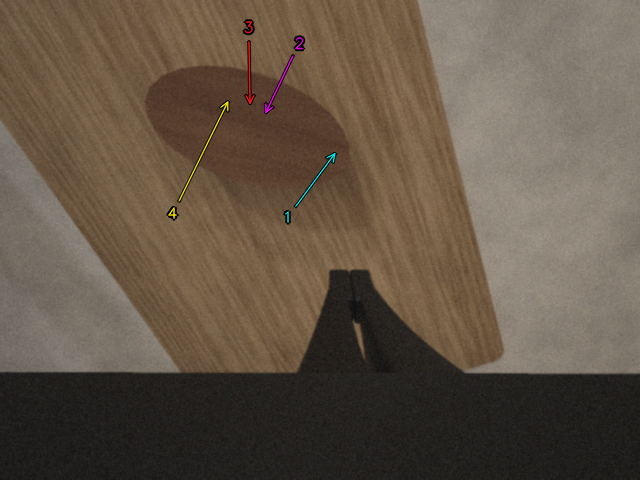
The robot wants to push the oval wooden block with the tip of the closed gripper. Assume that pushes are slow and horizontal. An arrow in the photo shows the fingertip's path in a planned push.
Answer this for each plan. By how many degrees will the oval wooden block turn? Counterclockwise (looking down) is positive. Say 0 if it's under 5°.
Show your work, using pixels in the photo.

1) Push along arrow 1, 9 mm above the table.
Center of mass: (255, 130)
Path: (295, 206) to (334, 153)
Looking along the push, its line passes 54 mm right of the center of mass.
Pushing on the right turns it counterclockwise.
Answer: 20
